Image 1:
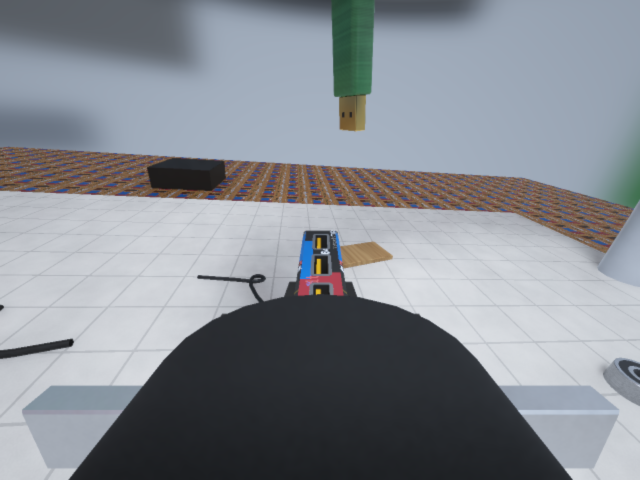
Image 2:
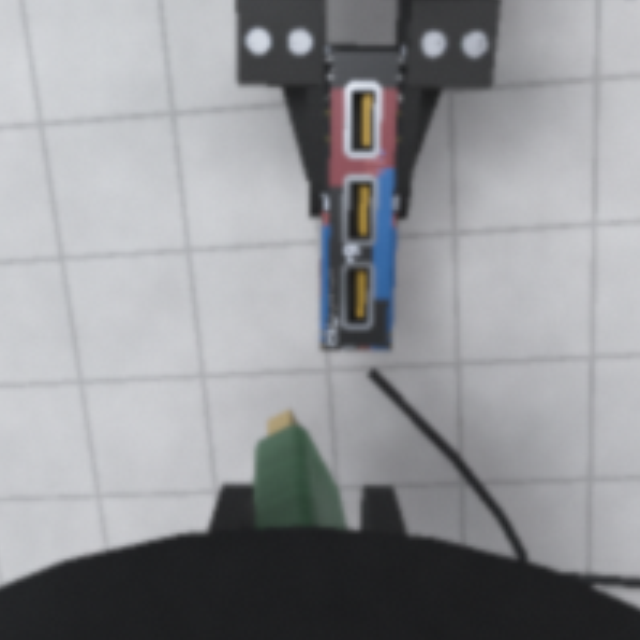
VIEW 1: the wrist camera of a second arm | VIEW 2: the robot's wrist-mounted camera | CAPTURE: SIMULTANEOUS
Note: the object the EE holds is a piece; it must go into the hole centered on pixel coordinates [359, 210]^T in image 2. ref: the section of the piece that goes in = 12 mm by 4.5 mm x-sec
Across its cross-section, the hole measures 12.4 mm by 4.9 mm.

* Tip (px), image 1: (351, 130)
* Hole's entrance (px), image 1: (321, 264)
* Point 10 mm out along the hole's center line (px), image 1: (321, 238)
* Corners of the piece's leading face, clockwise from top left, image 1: (339, 130), (348, 129), (365, 130), (355, 131)
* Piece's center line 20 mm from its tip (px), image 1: (351, 70)
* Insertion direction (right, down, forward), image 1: [0.00, 0.90, 0.43]
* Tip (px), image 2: (294, 443)
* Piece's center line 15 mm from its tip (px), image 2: (298, 479)
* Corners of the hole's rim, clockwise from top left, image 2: (348, 180), (372, 180), (370, 241), (347, 240)
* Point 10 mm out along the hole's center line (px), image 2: (362, 216)
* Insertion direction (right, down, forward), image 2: [0.01, -0.27, 0.96]
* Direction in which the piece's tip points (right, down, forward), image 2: [-0.05, -0.24, 0.97]
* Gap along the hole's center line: 41.5 mm
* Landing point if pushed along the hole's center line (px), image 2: (299, 368)
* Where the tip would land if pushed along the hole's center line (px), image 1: (347, 225)
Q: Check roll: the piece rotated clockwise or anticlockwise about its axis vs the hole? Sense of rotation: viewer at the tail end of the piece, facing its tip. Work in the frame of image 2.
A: Anticlockwise
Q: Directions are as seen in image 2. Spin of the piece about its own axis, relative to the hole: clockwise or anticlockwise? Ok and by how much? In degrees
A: 27 degrees anticlockwise
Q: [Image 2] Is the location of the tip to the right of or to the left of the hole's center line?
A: Left
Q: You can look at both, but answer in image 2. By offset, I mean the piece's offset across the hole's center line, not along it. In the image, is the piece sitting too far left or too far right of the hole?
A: Left
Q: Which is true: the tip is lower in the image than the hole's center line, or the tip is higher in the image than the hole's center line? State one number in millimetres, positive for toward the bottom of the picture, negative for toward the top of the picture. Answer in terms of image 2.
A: +34.2
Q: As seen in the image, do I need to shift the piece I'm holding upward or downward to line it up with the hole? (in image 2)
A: upward
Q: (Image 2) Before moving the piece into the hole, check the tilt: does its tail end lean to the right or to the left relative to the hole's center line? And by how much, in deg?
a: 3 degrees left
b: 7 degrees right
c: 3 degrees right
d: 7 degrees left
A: c
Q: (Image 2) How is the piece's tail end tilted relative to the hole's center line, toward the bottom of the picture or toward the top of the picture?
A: Up
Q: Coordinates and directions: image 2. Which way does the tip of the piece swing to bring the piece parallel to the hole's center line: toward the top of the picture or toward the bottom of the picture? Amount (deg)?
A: 2 degrees up
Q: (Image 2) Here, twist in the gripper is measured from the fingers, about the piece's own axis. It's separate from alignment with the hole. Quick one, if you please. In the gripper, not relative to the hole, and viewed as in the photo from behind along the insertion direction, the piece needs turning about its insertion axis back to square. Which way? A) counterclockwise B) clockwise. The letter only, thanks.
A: B
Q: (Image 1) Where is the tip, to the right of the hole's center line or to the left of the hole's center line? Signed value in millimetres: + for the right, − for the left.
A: +9.9
